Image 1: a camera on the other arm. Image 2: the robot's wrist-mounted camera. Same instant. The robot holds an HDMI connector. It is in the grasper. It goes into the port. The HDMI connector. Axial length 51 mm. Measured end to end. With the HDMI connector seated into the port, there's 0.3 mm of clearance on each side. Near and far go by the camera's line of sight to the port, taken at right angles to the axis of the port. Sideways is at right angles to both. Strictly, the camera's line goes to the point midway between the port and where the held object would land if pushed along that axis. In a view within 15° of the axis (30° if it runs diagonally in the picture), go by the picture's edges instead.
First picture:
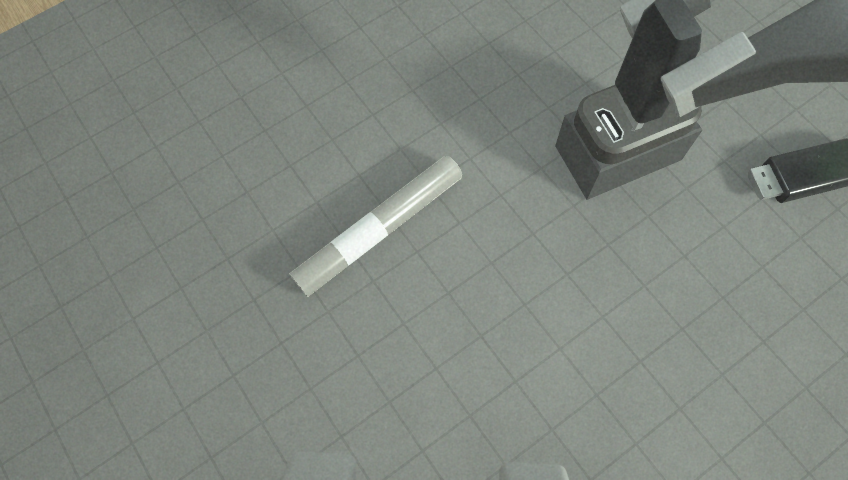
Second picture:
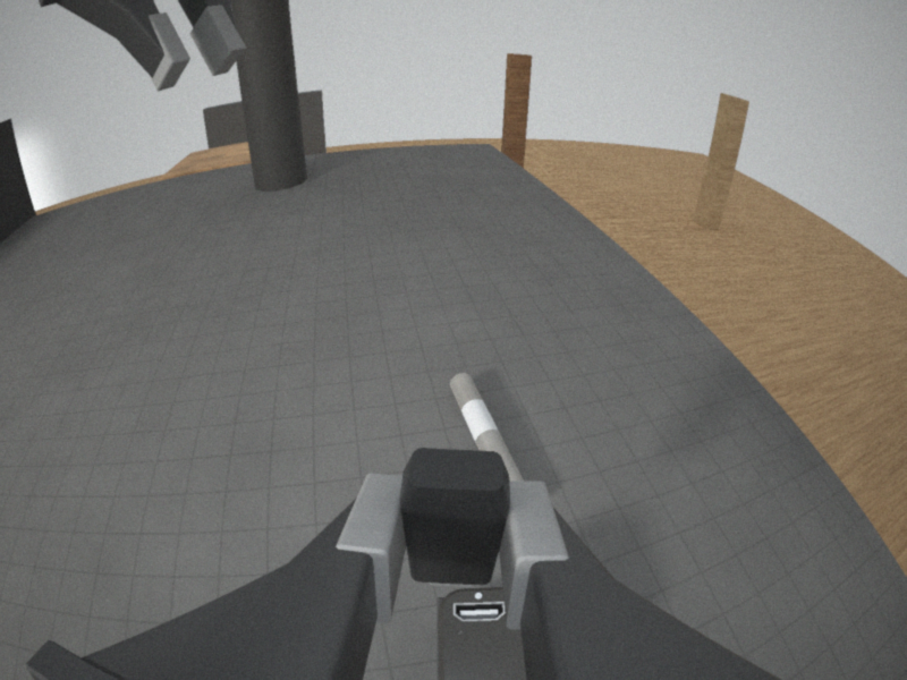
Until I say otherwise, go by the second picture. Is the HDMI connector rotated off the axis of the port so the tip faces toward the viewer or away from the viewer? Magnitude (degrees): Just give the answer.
0.0 degrees

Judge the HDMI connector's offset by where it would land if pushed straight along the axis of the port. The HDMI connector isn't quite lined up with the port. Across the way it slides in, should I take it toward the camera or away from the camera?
toward

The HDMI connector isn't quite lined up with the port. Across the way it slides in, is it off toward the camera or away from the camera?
away

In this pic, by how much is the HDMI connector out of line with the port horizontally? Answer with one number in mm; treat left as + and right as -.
+9.2 mm

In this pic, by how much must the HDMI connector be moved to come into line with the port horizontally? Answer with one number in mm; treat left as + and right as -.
-9.2 mm
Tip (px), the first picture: (631, 112)
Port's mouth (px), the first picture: (610, 124)
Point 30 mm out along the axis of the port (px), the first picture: (630, 79)
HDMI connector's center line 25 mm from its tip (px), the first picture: (651, 70)
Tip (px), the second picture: (451, 578)
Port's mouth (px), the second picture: (479, 611)
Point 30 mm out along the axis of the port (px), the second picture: (488, 577)
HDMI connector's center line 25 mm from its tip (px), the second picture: (453, 537)
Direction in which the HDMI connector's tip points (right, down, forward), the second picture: [-0.02, 0.79, 0.61]
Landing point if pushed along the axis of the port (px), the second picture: (449, 604)
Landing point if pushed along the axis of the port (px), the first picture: (616, 144)
